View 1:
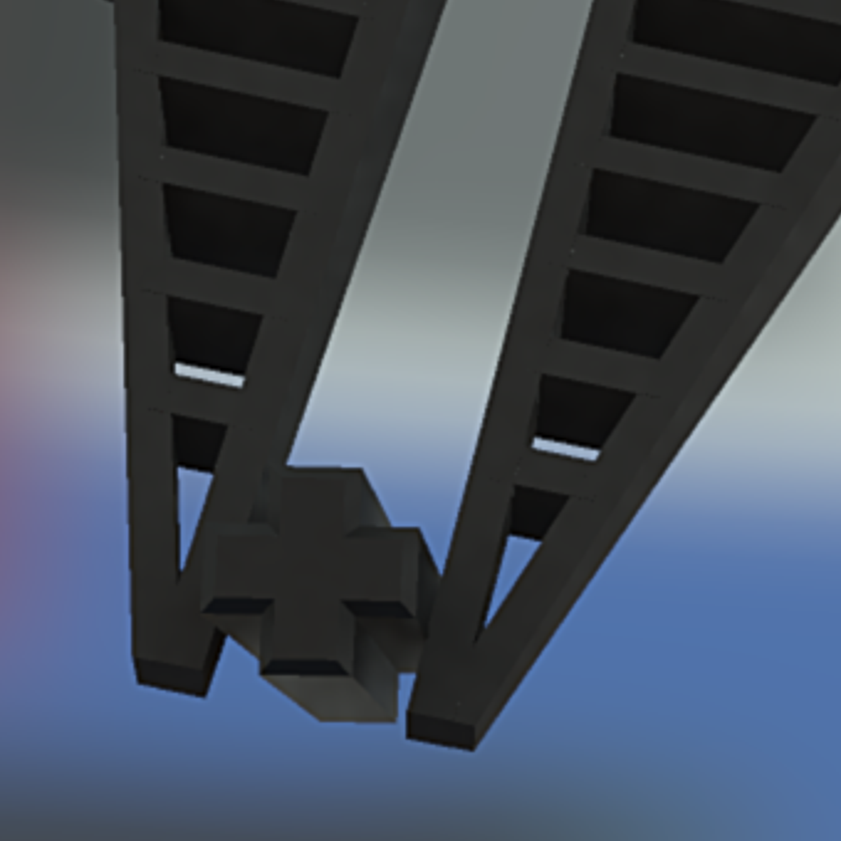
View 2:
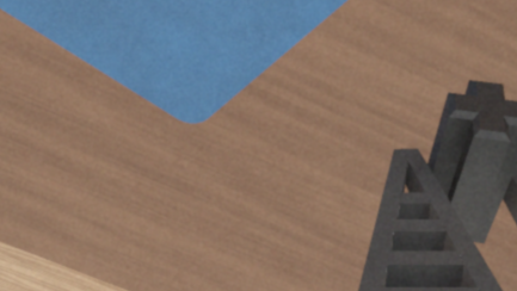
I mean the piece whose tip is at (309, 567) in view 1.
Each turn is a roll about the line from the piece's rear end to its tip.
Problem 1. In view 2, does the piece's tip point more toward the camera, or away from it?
away
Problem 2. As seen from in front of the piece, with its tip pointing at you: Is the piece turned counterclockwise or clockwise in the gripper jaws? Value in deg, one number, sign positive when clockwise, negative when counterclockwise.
-10.5
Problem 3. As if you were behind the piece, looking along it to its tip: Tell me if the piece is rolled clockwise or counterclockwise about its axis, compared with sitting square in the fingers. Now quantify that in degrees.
clockwise, 10.5°
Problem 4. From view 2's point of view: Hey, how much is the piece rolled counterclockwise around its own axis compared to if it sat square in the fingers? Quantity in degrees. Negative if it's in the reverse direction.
-10.5
